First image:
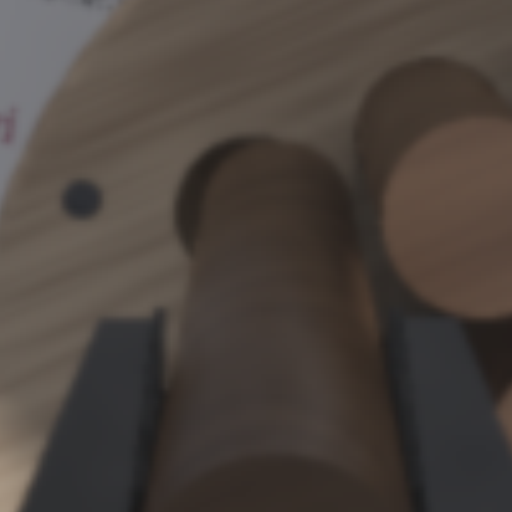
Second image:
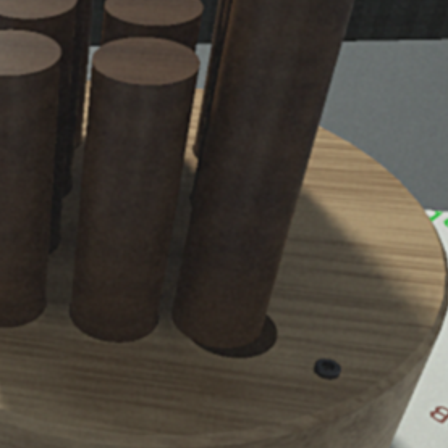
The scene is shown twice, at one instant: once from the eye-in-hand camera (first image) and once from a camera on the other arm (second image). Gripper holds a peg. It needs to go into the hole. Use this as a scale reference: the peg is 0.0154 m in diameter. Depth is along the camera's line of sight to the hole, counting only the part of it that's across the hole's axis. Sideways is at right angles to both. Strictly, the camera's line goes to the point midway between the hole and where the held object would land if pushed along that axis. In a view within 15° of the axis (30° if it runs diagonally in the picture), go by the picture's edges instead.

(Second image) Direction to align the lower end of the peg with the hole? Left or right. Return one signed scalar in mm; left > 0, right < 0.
-2.5
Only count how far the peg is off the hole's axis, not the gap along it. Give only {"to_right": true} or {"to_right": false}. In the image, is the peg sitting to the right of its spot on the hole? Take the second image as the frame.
{"to_right": false}
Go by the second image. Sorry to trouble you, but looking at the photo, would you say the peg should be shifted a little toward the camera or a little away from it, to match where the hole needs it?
toward
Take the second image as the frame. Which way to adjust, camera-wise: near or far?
Near.
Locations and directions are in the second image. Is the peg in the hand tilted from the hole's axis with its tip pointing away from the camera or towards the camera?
towards
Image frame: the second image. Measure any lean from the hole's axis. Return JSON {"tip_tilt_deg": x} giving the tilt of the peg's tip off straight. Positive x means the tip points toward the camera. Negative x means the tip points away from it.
{"tip_tilt_deg": 2}
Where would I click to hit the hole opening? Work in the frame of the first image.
(251, 212)
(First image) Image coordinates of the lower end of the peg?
(277, 214)
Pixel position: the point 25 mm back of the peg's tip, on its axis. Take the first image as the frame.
(277, 273)
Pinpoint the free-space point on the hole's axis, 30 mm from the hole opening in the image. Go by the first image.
(247, 271)
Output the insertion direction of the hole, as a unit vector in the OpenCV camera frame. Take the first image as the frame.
[0.00, -0.03, 1.00]
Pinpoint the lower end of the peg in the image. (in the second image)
(216, 319)
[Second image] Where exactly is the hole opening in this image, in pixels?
(229, 327)
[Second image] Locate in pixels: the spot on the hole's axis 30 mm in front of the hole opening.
(264, 182)
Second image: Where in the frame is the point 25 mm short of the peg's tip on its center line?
(244, 198)
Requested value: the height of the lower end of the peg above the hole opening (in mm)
0.4
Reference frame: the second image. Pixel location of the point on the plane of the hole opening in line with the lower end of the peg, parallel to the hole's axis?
(215, 321)
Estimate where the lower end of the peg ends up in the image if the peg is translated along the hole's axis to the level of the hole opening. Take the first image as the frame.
(277, 213)
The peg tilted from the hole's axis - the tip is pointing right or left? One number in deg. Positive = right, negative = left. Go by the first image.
0
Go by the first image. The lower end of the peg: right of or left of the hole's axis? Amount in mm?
2.7 mm right
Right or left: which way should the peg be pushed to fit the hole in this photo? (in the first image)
It should be pushed to the left.
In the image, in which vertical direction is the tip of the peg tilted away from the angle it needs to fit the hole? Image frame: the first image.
Up
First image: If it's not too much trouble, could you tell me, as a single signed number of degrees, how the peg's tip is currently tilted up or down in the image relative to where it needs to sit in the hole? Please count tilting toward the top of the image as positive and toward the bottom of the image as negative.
+2°
